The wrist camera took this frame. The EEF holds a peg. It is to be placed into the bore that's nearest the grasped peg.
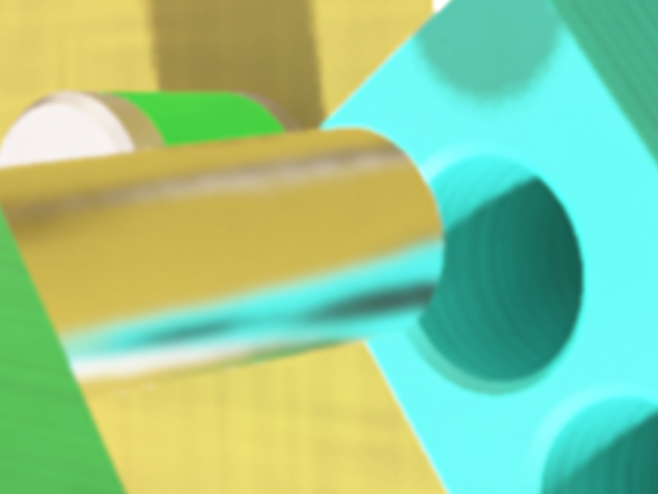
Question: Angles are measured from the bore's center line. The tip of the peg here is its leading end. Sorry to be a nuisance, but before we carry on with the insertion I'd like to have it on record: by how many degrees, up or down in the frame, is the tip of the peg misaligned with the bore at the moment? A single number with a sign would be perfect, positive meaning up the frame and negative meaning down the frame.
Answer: +4°
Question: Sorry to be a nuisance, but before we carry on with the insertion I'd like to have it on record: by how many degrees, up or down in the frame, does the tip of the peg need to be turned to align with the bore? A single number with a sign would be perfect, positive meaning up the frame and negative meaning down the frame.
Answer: -4°
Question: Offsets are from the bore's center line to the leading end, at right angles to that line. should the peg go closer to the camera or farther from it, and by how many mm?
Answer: farther from the camera, 2 mm
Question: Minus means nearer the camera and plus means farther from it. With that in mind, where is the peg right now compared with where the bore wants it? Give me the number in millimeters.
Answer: -2 mm
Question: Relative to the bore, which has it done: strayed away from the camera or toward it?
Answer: toward
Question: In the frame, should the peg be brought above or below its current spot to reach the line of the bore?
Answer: Below
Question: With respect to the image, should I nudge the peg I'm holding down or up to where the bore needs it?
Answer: down
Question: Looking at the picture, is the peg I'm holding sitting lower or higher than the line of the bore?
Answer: higher
